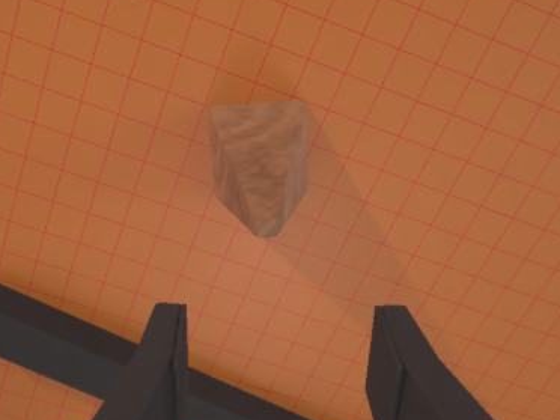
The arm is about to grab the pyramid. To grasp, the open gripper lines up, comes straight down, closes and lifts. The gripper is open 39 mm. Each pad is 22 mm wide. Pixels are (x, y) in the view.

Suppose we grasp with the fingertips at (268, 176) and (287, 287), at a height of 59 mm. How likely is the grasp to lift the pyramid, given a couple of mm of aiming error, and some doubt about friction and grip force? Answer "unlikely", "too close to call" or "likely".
likely
